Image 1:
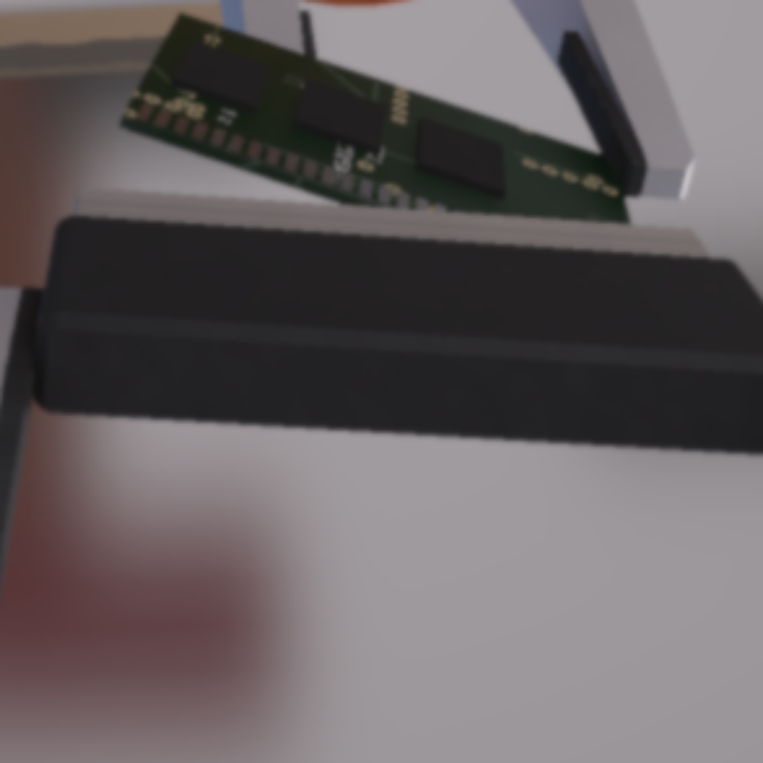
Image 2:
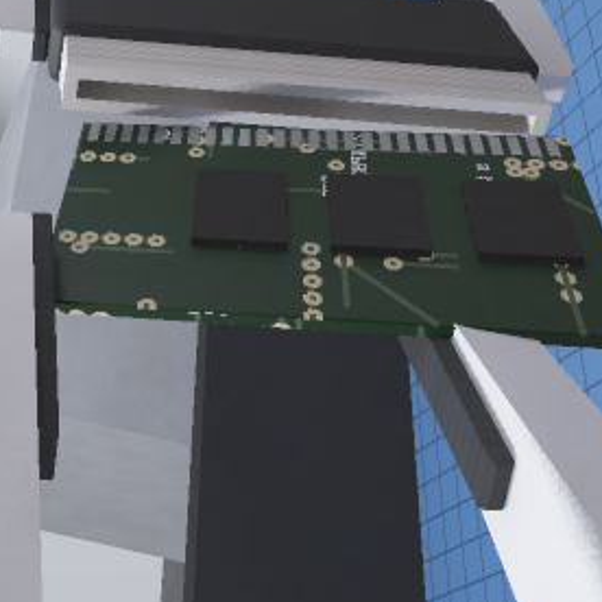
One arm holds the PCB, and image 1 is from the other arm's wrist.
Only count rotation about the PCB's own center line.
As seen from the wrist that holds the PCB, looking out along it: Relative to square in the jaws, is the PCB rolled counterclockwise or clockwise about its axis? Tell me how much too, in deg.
11 degrees counterclockwise
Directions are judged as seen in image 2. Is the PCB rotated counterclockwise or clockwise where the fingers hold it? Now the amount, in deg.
11 degrees counterclockwise
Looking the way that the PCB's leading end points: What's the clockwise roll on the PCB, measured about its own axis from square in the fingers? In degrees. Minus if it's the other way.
-11
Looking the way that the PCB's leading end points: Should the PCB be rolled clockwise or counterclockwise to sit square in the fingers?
clockwise
